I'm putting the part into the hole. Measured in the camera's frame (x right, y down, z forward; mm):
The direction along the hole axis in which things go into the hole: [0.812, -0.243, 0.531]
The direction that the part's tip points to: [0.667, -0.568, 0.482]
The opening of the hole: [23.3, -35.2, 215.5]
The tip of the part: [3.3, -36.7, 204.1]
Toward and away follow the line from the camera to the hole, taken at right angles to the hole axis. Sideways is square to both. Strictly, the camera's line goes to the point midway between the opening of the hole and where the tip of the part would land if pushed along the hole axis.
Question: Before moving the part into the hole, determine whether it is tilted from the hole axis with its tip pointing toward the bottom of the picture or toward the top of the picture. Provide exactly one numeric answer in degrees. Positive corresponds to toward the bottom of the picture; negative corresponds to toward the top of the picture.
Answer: -20

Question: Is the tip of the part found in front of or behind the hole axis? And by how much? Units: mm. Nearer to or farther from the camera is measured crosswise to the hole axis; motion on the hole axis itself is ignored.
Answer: behind, 1.6 mm

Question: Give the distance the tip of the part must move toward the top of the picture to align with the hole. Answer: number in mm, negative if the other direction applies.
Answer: -6.9

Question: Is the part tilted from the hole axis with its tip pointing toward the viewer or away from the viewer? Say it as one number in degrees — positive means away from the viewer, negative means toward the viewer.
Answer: 3
